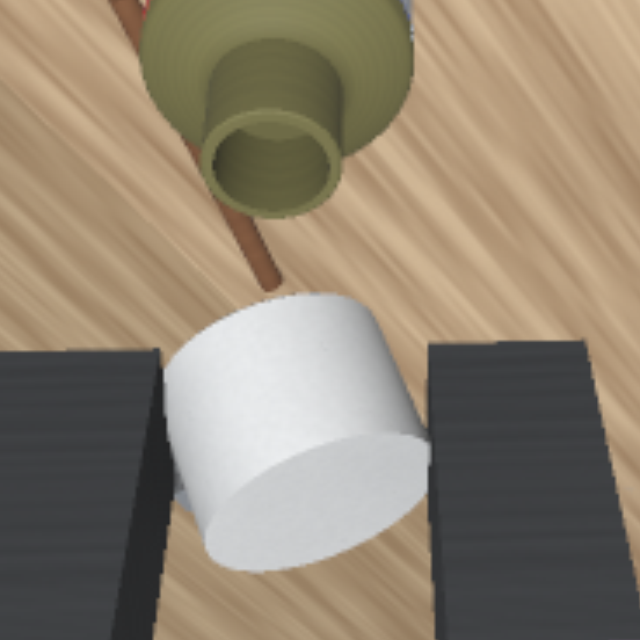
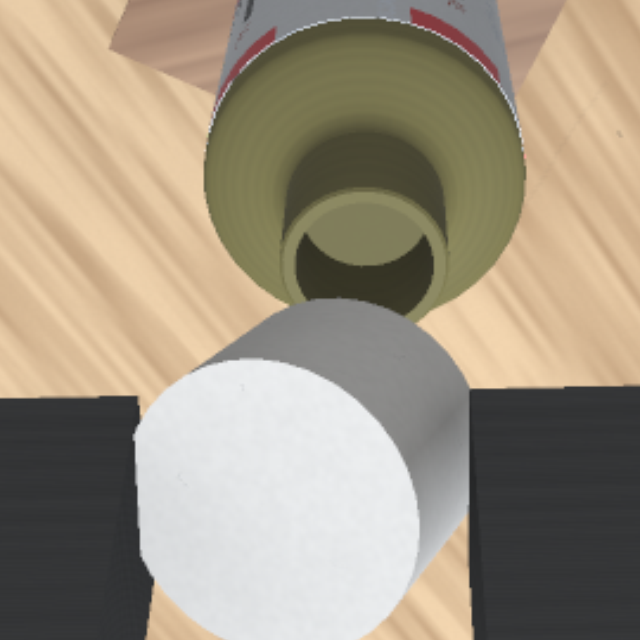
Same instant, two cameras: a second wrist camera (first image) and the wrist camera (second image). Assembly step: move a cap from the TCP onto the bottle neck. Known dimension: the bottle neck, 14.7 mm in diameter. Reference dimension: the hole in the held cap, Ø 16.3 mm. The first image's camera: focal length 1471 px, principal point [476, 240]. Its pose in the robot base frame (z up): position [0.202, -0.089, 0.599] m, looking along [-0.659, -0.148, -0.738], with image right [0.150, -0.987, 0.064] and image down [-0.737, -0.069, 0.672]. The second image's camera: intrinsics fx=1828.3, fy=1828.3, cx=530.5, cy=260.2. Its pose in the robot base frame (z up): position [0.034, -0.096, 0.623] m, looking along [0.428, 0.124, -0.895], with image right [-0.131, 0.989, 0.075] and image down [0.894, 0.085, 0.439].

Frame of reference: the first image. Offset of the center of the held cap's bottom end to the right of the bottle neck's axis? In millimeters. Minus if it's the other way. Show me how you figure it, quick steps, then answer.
Leading end at [269, 364], bottle neck at [271, 167]
Gap along the axis ≈ 27.8 mm
Pushed straight on, it lands at [280, 167]
Its miss has a component of 8.8 px right
Scale that way ≈ 9.74 px/mm
Offset = 8.8 / 9.74 = 0.9 mm
Final answer: 0.9
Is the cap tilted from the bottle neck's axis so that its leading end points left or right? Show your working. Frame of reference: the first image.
Leading end at [269, 364]
10 mm back along its center line: [305, 457]
If it were straight, that would be at [264, 451]
The difference has a component of 41.5 px right
At about 11.79 px/mm, that's 41.5 / 11.79 = 3.5 mm
Its rear end leans asin(3.5 / 10) = 20° that way, so its leading end points left
Final answer: Left
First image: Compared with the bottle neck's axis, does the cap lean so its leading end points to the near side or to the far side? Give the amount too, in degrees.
Near side, 9 degrees
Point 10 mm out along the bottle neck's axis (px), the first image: [267, 232]
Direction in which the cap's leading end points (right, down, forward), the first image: [-0.39, -0.75, 0.54]
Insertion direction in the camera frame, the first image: [-0.06, -0.67, 0.74]
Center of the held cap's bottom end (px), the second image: [349, 434]
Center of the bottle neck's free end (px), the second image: [364, 266]
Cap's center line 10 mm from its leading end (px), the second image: [297, 483]
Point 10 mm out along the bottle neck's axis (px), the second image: [363, 320]
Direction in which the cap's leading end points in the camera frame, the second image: [0.26, -0.25, 0.93]
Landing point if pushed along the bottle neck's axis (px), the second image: [354, 265]
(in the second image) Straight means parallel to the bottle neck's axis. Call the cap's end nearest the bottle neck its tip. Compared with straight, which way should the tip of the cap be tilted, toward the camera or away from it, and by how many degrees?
Toward the camera, 10°
